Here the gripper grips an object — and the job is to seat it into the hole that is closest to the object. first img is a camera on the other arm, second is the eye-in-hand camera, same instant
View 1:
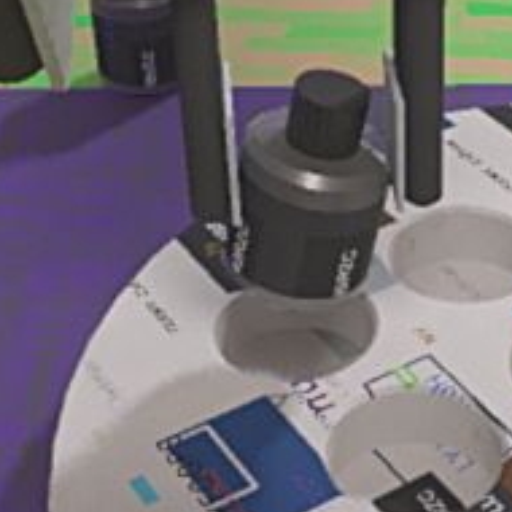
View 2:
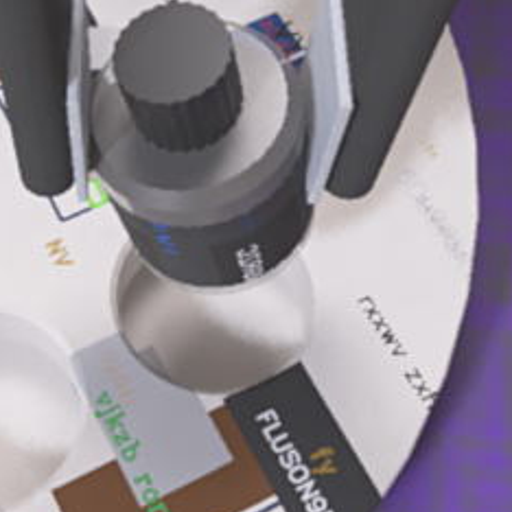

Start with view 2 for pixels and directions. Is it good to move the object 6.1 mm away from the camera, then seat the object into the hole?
Not yet. That move goes the wrong way. Tilt the object's tail end 12° right and 3° away from the camera, pivoting on its bottom. Move the object 6.1 mm toward the camera. Then guide it straight in.
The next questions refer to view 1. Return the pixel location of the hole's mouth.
(293, 324)
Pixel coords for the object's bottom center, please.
(292, 272)
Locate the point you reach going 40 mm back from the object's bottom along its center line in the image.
(327, 112)
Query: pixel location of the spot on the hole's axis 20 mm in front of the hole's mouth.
(289, 252)
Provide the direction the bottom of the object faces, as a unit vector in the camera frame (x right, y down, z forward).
[-0.19, 0.83, 0.52]
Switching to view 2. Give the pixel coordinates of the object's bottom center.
(222, 212)
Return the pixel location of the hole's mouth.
(215, 292)
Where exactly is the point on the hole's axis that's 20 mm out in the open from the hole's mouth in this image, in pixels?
(225, 244)
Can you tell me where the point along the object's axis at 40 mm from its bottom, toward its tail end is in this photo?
(178, 76)
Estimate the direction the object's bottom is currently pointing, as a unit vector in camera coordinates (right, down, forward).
[0.22, 0.42, 0.88]
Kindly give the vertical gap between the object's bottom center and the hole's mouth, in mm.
19.3 mm
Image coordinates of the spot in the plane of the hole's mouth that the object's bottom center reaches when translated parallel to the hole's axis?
(213, 260)
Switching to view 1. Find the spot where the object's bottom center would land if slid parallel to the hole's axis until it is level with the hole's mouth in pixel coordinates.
(296, 342)
